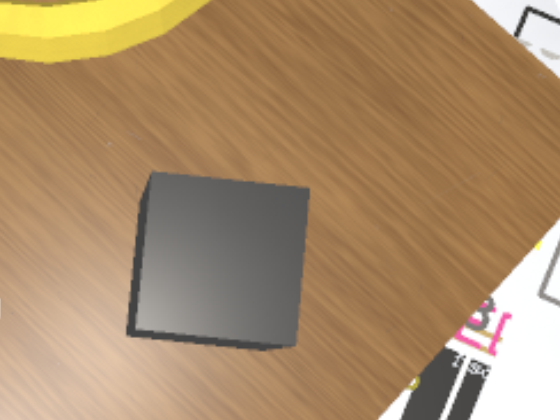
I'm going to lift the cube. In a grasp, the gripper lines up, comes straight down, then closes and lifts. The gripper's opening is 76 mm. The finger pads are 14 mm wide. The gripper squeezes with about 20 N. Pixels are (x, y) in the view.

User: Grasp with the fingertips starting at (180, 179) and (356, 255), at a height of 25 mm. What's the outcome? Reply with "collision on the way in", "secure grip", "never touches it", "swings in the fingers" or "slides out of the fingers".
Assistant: collision on the way in
